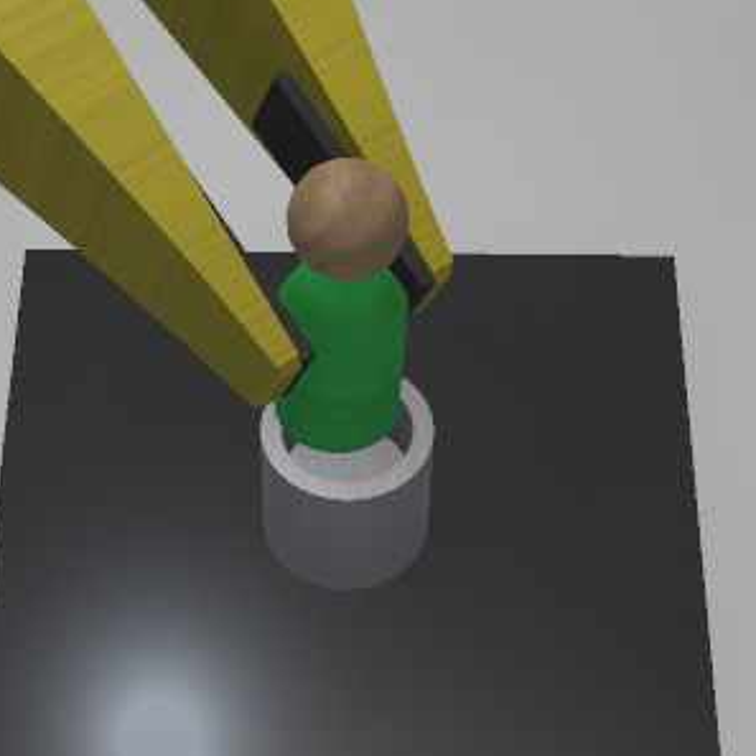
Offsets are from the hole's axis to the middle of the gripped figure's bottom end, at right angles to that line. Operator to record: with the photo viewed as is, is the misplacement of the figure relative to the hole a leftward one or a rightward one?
Leftward
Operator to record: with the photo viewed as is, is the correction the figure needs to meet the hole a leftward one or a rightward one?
Rightward
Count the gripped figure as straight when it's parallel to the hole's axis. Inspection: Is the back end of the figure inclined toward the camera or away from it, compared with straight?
The back end is inclined 3° away from the camera.
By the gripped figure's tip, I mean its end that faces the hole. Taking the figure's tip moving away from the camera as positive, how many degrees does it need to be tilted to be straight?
3°
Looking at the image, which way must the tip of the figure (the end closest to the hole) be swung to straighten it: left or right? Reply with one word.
right
